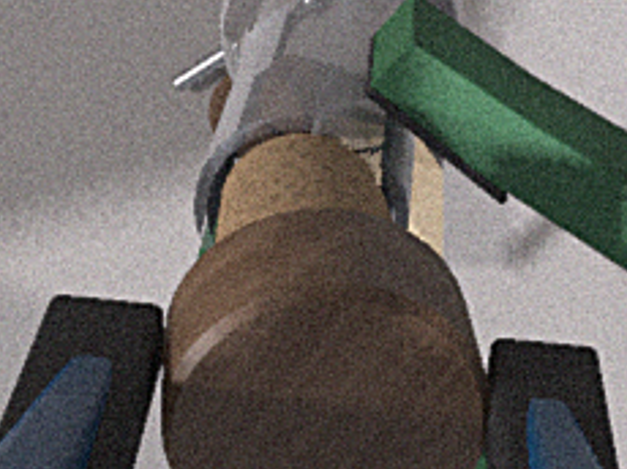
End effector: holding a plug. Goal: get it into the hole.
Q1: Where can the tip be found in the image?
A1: (301, 206)

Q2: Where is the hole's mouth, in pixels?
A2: (301, 216)

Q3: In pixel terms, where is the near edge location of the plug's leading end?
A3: (317, 135)

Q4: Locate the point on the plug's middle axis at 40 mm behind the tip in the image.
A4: (327, 410)

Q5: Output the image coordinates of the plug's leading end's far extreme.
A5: (286, 273)

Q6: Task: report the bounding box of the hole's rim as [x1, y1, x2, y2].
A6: [207, 129, 395, 298]

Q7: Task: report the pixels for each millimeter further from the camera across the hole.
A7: 7.6

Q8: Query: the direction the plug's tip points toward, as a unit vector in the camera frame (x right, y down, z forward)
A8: [-0.17, -0.53, 0.83]

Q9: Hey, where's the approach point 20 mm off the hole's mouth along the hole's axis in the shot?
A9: (282, 300)

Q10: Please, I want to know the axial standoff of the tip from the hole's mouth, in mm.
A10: 3.6 mm

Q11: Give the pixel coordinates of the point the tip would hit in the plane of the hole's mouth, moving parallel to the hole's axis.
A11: (304, 192)

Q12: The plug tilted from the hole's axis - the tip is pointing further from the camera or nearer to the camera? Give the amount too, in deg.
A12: 0 degrees

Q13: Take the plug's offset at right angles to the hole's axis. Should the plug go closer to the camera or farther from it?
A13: Farther

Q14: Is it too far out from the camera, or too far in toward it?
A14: Too far in toward the camera, 3.3 mm.

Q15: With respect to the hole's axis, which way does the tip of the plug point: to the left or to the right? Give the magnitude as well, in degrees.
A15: left, 9 degrees

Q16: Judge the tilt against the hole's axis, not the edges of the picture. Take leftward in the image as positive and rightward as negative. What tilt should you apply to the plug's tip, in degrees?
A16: -9°
